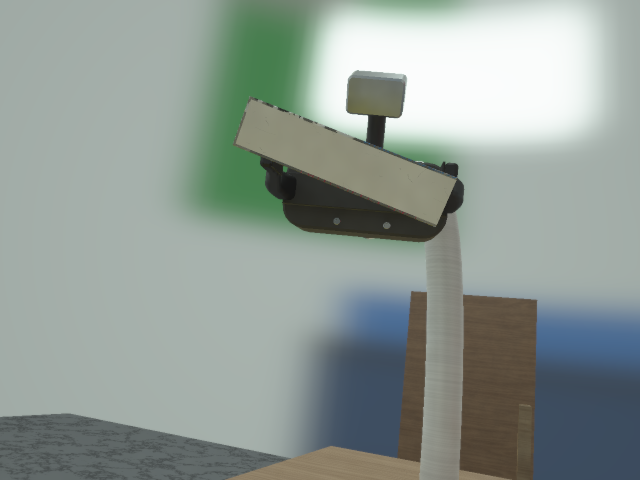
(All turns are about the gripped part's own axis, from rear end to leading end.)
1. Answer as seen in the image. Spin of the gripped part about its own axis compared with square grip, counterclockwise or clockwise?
Clockwise

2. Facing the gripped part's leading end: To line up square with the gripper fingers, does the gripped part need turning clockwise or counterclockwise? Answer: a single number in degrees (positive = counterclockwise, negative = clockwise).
17

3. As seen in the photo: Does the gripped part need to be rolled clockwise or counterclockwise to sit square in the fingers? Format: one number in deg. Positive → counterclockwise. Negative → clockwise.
17

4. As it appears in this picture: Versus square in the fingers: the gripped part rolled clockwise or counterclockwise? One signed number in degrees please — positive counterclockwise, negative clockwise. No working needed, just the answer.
-17
